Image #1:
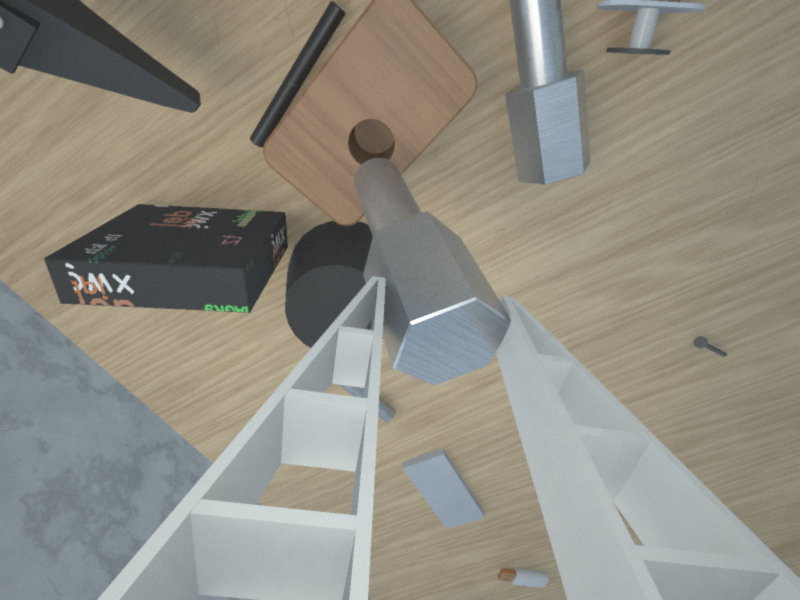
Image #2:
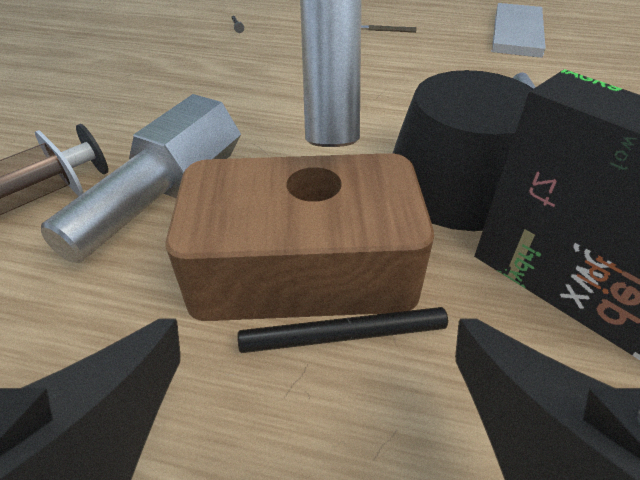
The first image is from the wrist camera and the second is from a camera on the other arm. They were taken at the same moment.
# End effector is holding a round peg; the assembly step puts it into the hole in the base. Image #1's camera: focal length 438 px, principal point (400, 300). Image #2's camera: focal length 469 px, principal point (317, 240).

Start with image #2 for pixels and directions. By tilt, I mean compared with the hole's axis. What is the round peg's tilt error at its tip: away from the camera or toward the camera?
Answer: The tip is off by 20° toward the camera.
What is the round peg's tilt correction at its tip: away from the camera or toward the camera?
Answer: The tip needs 20° away from the camera.
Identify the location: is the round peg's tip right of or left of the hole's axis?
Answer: right
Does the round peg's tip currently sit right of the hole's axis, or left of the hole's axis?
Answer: right
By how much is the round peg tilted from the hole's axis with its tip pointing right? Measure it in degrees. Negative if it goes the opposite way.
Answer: +1
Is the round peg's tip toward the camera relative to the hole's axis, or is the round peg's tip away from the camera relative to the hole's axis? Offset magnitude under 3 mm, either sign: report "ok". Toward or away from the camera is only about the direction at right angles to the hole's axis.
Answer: away
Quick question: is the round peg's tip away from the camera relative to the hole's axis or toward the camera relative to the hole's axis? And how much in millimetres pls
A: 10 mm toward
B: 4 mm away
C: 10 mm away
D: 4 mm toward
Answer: C
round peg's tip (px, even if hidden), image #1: (376, 178)
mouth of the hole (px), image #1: (371, 143)
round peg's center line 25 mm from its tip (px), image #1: (391, 212)
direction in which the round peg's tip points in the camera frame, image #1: [-0.26, -0.67, 0.70]
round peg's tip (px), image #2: (332, 141)
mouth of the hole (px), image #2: (314, 183)
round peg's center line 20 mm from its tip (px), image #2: (331, 79)
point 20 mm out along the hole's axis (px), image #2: (313, 132)
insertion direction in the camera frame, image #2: [0.01, 0.71, 0.71]
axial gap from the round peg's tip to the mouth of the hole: 10 mm
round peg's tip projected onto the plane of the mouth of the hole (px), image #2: (332, 166)
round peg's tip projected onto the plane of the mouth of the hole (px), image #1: (377, 172)
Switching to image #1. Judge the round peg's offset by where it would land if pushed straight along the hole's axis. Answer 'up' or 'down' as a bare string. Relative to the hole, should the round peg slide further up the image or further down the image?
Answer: up
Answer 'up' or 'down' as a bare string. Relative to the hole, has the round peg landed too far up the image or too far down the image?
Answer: down
